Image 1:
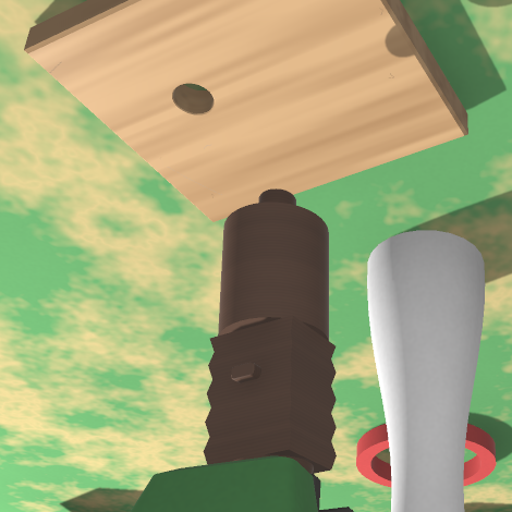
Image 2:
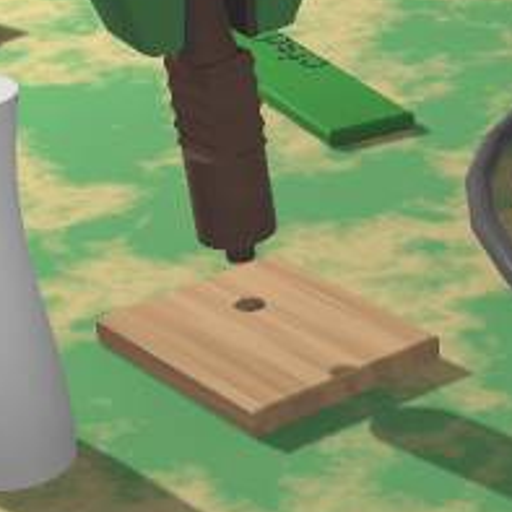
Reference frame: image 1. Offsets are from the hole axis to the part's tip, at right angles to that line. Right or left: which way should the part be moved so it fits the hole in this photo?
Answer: left
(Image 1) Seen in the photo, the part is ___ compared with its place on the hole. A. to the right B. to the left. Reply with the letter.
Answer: A
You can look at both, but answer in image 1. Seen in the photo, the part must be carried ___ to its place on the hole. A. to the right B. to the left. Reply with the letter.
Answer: B
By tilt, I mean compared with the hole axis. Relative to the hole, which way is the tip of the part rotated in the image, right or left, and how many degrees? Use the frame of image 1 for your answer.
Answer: Left, 3 degrees
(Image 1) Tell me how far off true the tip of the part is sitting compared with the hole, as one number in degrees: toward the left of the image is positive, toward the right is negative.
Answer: 3°
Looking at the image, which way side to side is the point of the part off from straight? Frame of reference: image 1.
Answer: Left
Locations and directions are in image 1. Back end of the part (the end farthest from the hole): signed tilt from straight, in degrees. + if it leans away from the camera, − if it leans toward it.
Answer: 5°
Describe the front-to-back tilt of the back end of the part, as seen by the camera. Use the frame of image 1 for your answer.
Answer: Leaning away from the camera
